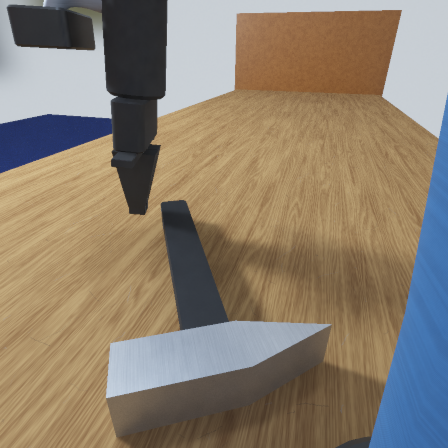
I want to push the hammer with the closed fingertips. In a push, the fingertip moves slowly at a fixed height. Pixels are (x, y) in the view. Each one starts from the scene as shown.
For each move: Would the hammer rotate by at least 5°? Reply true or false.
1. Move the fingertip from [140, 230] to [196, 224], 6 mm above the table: true
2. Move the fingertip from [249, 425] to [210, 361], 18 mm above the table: false
